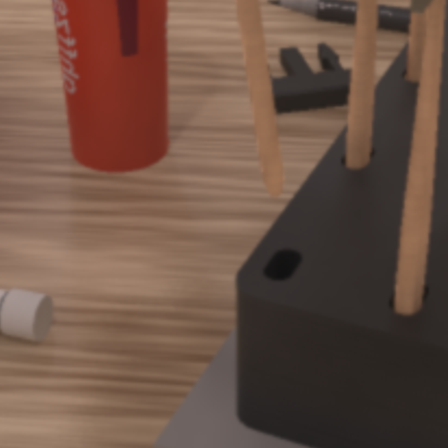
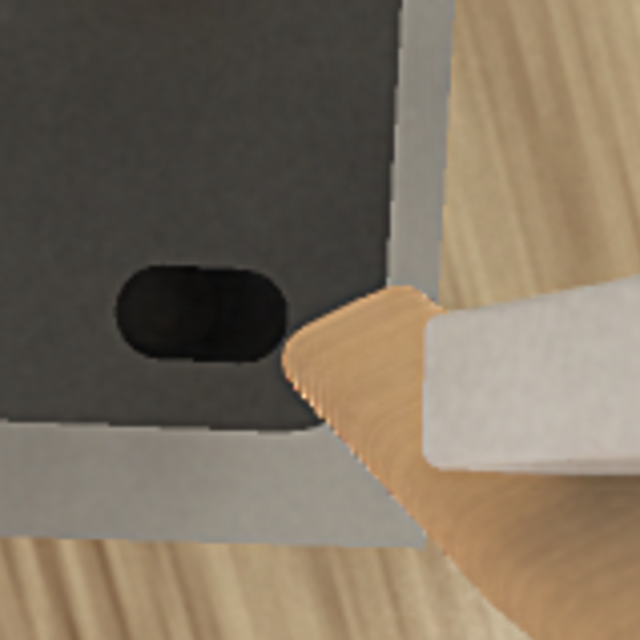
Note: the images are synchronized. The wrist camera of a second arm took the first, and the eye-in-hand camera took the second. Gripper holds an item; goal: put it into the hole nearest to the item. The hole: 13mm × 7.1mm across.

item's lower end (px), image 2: (345,328)

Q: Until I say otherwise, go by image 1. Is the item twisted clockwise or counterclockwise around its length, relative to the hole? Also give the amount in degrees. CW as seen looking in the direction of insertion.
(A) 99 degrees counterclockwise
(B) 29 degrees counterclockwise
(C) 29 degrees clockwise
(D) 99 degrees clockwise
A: B

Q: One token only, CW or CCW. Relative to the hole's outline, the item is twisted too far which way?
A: CCW
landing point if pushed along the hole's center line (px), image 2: (281,318)
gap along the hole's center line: 24.2 mm

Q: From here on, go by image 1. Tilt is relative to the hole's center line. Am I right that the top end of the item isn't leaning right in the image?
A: Yes

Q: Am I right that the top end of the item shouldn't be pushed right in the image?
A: No

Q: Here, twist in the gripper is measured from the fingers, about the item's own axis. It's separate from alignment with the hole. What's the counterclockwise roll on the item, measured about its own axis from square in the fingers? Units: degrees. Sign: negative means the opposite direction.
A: 29

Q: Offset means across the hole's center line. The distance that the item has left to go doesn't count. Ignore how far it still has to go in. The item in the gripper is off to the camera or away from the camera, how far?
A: To the camera, 5.5 mm.

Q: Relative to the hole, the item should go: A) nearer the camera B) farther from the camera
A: B
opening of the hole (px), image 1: (282,264)
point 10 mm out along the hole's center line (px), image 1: (283,229)
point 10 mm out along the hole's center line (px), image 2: (223,318)
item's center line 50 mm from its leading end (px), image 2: (553,515)

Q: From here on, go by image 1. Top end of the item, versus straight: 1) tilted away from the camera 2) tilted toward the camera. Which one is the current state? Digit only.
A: 1
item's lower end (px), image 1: (274,189)
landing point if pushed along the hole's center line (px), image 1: (273,278)
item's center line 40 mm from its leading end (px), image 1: (249,18)

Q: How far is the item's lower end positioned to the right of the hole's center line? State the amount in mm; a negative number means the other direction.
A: -2.1
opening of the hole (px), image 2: (202,314)

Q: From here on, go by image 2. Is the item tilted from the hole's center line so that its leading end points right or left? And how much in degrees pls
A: 0 degrees
